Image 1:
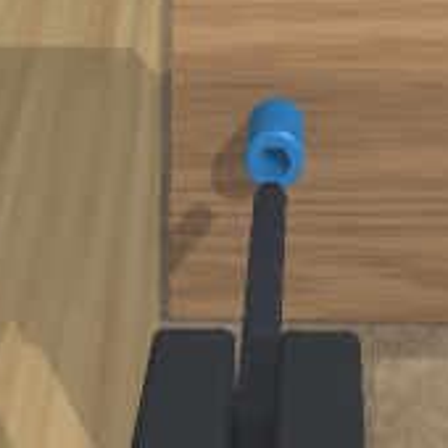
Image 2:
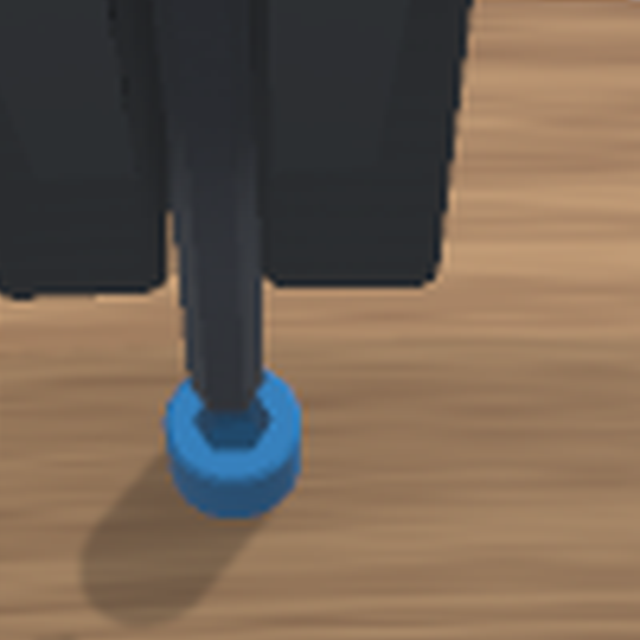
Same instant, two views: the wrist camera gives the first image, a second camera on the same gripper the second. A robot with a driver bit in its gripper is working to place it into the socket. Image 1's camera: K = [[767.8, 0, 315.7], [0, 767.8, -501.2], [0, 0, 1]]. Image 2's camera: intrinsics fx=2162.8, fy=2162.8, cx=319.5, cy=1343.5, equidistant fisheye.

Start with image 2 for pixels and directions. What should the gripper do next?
It's lined up and straight, so guide it straight in.
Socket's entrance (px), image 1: (274, 162)
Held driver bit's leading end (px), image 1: (270, 193)
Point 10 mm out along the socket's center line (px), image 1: (269, 225)
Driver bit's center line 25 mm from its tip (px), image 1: (256, 399)
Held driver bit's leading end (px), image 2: (226, 385)
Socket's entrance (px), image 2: (232, 420)
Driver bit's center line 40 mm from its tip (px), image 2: (204, 26)
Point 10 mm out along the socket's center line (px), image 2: (227, 353)
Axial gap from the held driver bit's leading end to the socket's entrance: 5.3 mm
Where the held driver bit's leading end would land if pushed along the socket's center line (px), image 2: (229, 419)
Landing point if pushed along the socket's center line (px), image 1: (272, 161)
